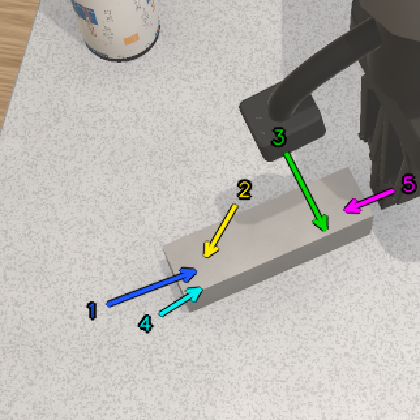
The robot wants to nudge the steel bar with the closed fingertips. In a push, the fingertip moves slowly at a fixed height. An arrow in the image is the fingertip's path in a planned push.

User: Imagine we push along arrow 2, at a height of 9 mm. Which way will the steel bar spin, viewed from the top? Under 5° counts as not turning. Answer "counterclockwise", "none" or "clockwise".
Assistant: counterclockwise

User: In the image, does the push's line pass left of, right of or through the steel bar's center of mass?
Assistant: Left of it

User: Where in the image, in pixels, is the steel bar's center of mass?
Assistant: [269, 239]

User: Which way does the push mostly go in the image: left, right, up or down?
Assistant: down

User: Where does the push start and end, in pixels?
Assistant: From [235, 206] to [206, 255]
